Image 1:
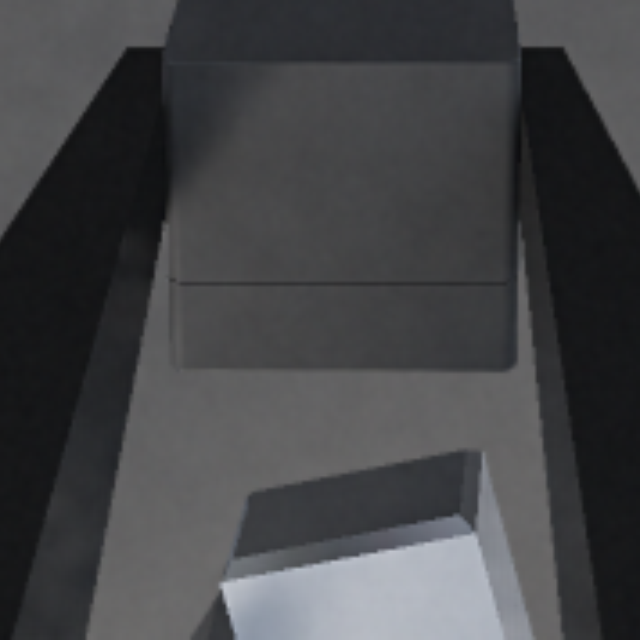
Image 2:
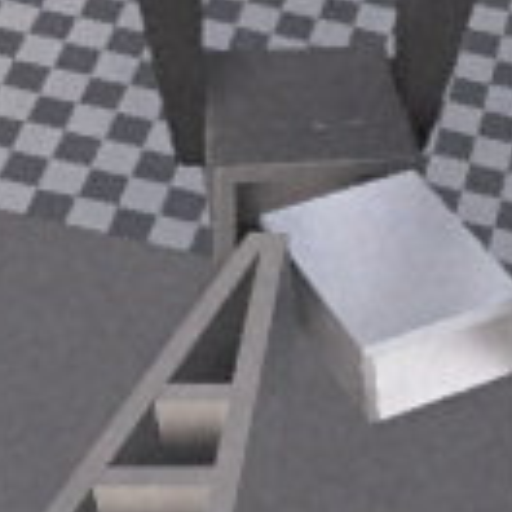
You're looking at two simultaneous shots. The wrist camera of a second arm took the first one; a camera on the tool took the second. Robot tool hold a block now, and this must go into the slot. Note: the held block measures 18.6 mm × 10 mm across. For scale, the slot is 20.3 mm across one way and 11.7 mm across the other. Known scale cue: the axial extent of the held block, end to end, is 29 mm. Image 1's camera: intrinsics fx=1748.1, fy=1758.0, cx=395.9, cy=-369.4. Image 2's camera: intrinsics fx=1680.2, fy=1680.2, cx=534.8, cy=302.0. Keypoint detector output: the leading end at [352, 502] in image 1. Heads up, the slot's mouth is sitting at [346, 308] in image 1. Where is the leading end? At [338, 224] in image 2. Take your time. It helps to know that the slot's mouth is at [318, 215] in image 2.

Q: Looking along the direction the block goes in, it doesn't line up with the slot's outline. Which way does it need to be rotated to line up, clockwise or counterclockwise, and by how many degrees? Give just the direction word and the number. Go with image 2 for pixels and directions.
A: clockwise 5

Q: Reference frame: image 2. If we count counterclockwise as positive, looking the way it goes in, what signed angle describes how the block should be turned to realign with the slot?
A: -5°

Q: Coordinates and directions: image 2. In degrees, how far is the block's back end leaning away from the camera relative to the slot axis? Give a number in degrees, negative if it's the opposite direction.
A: -5

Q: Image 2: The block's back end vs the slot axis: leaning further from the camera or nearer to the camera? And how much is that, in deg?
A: 5° nearer

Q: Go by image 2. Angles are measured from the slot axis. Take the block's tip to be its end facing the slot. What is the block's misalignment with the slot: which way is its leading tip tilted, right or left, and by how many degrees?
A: Left, 16 degrees

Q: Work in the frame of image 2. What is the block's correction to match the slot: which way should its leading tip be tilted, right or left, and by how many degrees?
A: Right, 16 degrees

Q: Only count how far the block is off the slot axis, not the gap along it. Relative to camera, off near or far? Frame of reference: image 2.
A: Near

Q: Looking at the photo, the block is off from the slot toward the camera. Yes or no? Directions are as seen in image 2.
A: Yes
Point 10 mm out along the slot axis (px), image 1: [347, 425]
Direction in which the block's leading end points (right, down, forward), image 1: [-0.26, -0.96, -0.08]
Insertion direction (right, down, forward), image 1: [0.00, -0.98, -0.21]
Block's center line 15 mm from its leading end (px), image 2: [394, 293]
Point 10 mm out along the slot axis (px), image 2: [330, 269]
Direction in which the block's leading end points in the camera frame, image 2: [-0.49, -0.53, 0.69]
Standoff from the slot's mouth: 10.7 mm
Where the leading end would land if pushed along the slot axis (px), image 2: [324, 166]
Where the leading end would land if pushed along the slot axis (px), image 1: [351, 371]
